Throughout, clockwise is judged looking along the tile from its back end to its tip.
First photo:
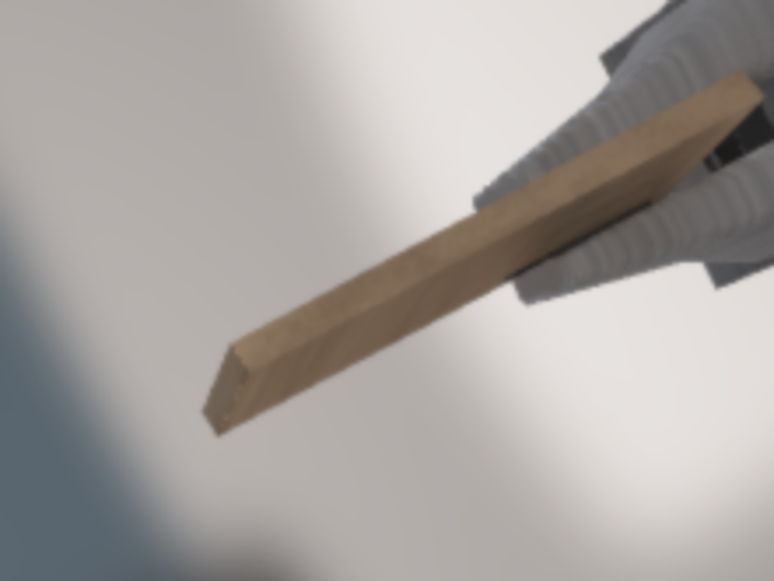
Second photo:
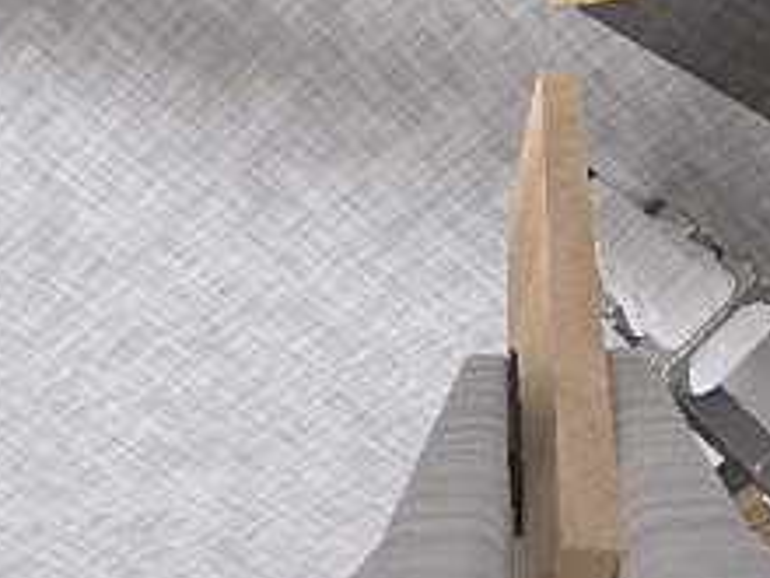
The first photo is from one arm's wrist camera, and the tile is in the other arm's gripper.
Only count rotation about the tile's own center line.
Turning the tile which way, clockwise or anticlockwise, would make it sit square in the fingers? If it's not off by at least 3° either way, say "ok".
Anticlockwise
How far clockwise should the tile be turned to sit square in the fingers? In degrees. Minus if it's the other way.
-15
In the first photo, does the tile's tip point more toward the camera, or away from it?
Toward
